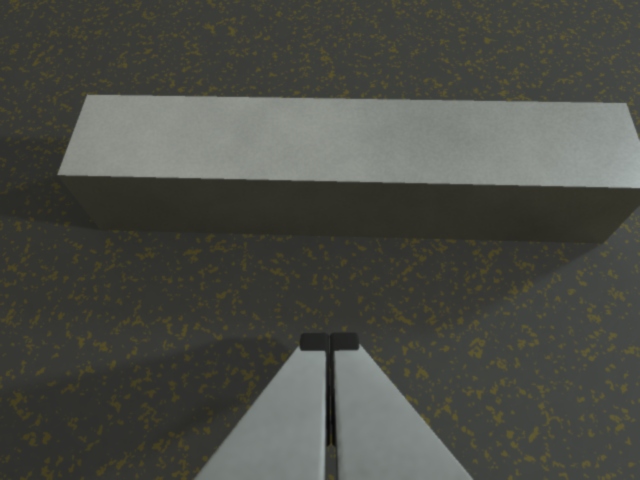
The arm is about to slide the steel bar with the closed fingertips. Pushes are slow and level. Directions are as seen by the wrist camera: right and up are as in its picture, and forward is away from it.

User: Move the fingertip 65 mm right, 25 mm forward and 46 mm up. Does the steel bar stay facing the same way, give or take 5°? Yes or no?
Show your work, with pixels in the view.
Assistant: The push goes from (329, 353) to (533, 189).
In the view, it goes mostly right.
The center of mass is at (348, 170). Projected to the push's height, it's at (348, 178).
The push's line passes below the center of mass.
Pushing right, below the center of mass, turns it counterclockwise.
Answer: No

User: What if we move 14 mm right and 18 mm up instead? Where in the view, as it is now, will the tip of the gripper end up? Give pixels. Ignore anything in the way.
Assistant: (380, 285)

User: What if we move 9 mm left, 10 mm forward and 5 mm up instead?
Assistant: (297, 327)

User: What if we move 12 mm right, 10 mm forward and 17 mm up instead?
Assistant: (369, 284)
